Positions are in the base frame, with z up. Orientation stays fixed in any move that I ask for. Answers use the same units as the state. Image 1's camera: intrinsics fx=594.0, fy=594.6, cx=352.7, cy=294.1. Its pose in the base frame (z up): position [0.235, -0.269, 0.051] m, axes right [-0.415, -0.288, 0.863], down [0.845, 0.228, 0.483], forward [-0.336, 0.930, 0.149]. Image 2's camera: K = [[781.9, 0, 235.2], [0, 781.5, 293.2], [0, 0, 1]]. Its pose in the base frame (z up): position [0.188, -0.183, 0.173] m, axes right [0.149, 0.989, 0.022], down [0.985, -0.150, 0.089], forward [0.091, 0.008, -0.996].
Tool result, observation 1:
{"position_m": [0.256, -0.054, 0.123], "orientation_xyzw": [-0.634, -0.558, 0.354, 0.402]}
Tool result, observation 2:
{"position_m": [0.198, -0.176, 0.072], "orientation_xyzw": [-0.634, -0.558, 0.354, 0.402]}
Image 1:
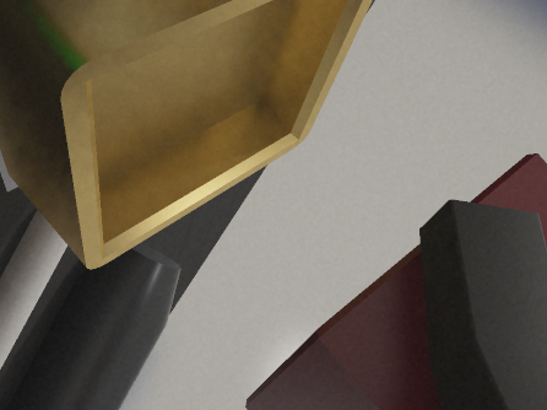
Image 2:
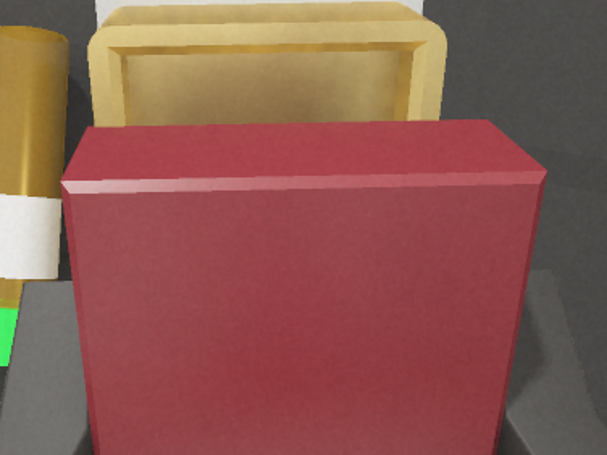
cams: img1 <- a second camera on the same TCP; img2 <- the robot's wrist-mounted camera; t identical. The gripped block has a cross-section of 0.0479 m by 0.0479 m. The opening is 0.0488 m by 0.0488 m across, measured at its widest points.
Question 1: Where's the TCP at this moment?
[0.198, -0.176, 0.072]
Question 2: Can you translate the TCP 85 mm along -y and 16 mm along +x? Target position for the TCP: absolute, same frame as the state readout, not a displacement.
[0.214, -0.261, 0.072]
